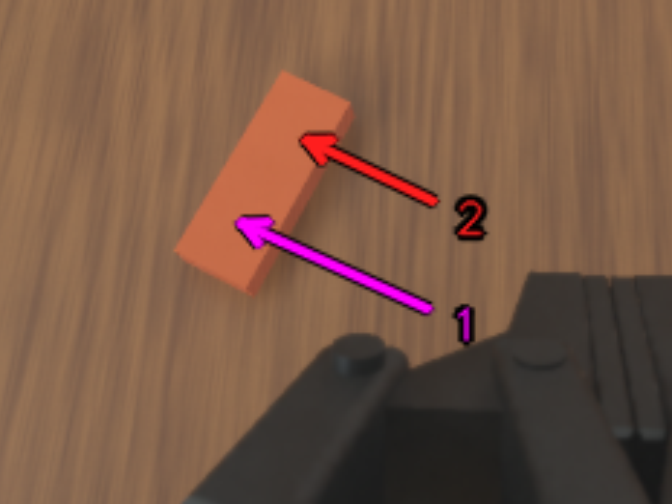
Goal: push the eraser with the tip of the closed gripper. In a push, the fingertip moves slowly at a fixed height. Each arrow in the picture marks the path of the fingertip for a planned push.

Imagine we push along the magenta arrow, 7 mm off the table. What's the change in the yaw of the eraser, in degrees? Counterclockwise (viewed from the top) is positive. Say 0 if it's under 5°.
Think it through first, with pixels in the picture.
The push goes from [427, 308] to [242, 223].
In the picture, it goes mostly left.
The center of mass is at [268, 180].
The push's line passes below the center of mass.
Pushing left, below the center of mass, turns it clockwise.
Answer: -37
